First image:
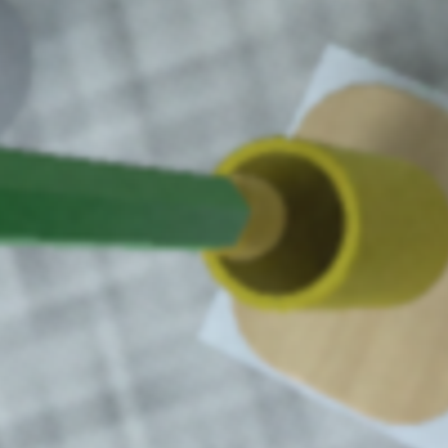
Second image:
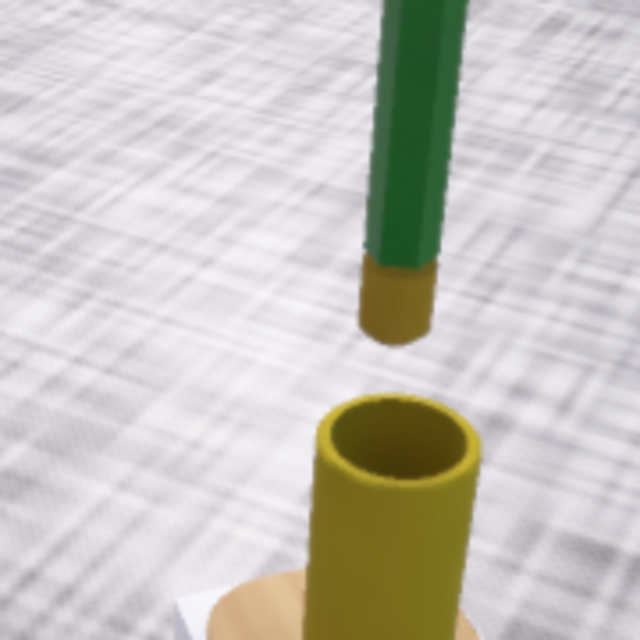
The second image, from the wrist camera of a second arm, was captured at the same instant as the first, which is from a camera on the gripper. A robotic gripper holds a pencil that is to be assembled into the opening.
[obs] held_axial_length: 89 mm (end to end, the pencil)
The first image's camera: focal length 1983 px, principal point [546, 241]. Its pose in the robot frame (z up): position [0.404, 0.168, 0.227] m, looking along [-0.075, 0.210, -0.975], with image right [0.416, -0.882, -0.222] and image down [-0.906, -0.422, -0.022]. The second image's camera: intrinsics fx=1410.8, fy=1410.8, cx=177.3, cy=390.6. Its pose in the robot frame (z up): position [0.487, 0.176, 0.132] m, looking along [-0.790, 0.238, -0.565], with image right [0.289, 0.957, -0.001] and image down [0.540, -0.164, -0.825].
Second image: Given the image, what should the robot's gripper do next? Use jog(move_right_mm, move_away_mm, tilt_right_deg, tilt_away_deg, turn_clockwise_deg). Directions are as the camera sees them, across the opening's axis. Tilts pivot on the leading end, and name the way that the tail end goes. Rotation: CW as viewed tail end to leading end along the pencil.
jog(1.6, 2.3, 0, 0, 0)
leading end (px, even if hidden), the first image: [250, 217]
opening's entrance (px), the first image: [277, 223]
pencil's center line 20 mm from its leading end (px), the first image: [159, 209]
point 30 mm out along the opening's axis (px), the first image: [147, 212]
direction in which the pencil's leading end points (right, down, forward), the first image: [0.22, 0.02, 0.97]
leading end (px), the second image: [393, 332]
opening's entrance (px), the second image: [398, 437]
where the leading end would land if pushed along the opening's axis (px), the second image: [381, 448]
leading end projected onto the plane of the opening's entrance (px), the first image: [304, 222]

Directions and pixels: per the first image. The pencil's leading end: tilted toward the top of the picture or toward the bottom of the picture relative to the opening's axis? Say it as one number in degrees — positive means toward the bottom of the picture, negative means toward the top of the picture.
0
